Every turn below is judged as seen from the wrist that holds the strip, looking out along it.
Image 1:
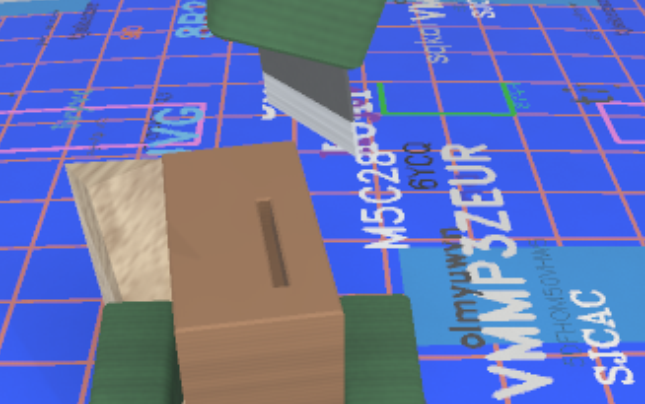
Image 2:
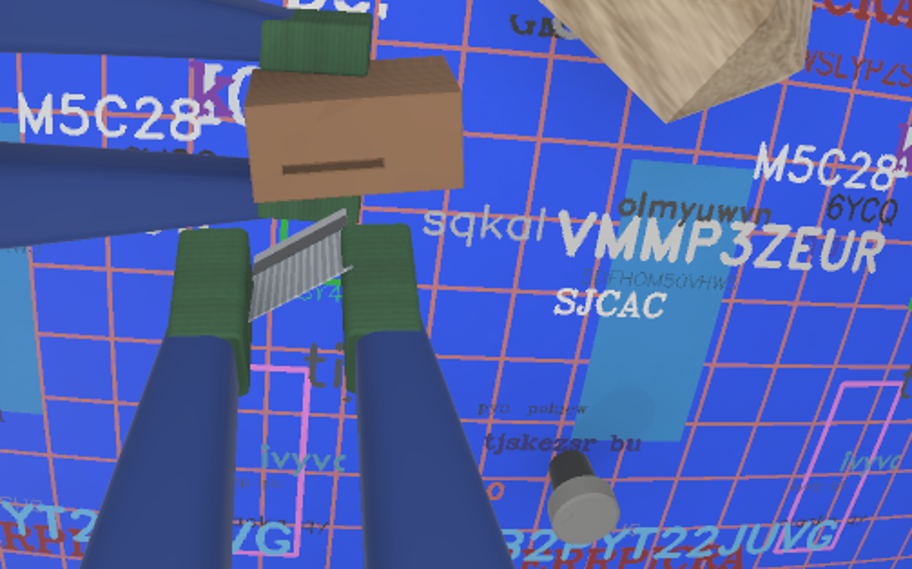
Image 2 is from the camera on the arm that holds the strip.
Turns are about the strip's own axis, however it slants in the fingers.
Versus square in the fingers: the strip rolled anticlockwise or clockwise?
anticlockwise
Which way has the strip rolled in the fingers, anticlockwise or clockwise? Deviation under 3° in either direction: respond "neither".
anticlockwise
